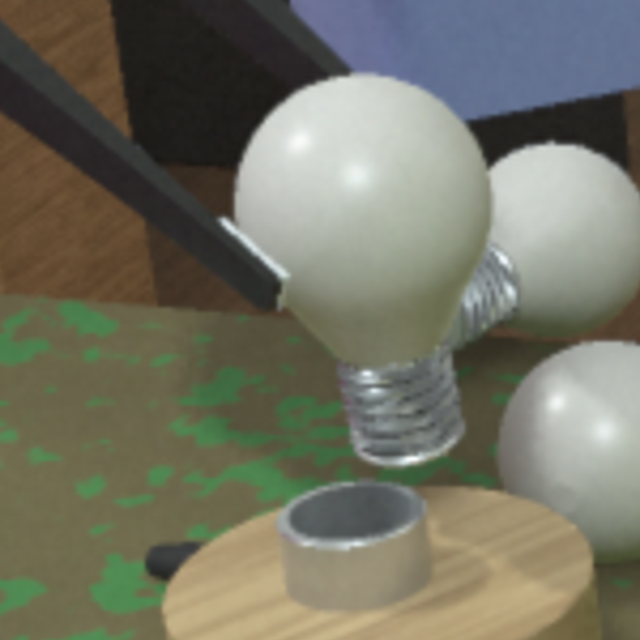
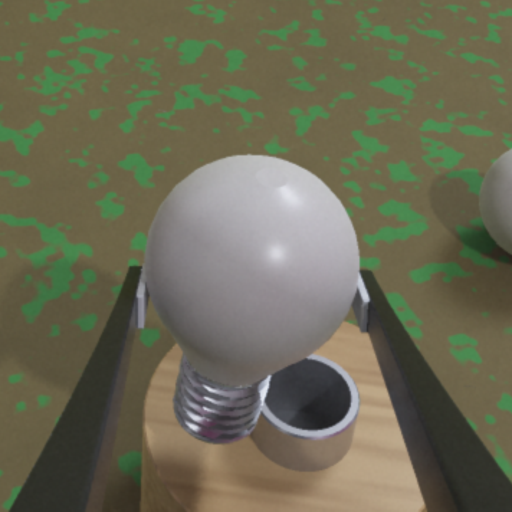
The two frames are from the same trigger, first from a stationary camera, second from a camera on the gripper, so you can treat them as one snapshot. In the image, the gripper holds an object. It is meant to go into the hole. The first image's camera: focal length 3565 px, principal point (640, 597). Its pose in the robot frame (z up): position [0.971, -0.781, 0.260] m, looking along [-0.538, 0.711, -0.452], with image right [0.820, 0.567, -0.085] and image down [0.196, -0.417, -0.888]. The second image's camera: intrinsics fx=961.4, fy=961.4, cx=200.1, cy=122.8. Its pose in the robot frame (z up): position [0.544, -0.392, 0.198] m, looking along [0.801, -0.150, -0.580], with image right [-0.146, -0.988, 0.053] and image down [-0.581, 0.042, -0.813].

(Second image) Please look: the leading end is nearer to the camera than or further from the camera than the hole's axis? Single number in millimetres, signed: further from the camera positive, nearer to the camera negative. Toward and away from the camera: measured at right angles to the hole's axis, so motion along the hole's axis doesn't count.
-9.8
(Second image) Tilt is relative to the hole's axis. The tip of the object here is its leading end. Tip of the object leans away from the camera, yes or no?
No
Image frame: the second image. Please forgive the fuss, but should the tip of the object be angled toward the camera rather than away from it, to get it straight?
No
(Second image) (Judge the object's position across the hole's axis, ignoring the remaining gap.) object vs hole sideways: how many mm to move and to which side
17.1 mm, right
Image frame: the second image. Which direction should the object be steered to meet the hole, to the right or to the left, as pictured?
It should be steered to the right.
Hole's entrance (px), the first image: (350, 512)
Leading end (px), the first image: (409, 439)
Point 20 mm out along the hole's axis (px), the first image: (333, 383)
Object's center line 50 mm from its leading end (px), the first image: (349, 129)
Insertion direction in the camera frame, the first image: [0.09, 0.89, 0.45]
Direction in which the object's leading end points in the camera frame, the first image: [0.13, 0.84, 0.53]
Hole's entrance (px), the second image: (306, 392)
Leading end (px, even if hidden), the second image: (215, 410)
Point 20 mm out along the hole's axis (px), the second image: (319, 323)
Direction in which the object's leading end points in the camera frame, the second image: [-0.15, 0.82, 0.55]
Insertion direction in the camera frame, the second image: [-0.05, 0.81, 0.58]
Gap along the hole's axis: 2.4 mm
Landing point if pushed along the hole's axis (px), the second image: (214, 418)
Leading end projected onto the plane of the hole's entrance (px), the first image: (411, 454)
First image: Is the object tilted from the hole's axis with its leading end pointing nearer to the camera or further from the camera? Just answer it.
Further
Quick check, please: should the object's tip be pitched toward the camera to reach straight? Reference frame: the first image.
Yes
